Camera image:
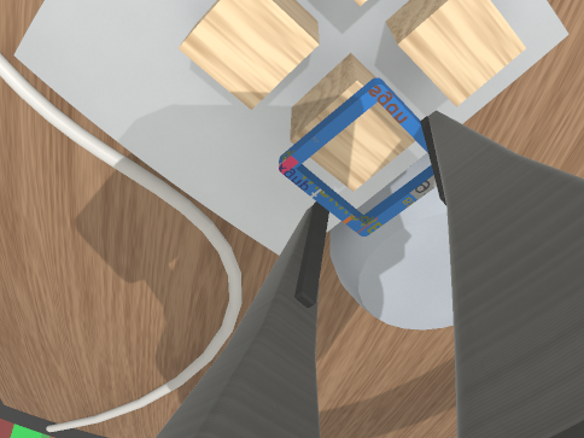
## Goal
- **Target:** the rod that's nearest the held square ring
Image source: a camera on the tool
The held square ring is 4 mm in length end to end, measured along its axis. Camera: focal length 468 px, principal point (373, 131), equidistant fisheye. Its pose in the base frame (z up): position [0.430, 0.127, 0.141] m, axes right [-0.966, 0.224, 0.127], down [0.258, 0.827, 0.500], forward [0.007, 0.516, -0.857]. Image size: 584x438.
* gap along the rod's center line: 3 mm
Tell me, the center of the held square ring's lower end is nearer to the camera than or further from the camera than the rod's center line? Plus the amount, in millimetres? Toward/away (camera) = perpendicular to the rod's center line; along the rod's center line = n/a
further, 4 mm
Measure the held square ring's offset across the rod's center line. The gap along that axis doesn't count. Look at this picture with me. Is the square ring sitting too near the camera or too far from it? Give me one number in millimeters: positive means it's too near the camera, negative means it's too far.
-4 mm
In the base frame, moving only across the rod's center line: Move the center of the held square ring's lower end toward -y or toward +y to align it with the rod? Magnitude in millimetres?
-y, 4 mm
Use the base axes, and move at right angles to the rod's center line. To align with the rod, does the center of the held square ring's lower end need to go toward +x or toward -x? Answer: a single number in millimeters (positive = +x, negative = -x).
2
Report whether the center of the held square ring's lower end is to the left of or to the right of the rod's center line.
right
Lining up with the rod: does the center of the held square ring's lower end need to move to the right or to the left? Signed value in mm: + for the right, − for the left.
-2
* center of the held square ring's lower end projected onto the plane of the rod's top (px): (367, 151)
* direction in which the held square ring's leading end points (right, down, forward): [-0.13, -0.50, 0.86]
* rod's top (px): (355, 139)
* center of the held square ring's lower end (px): (368, 159)
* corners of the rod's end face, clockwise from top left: (289, 141), (357, 80), (418, 138), (353, 191)
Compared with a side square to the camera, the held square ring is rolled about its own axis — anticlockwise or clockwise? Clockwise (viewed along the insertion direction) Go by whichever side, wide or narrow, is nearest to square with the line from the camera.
anticlockwise
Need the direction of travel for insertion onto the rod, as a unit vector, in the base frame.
[0.00, 0.00, -1.00]
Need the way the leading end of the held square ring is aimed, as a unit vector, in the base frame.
[0.00, 0.00, -1.00]
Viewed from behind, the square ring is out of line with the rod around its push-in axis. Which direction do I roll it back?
Counterclockwise
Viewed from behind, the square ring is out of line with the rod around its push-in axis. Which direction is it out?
Clockwise
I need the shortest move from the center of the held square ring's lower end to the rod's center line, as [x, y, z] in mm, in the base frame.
[2.1, -4.5, 0.0]
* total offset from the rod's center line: 5 mm
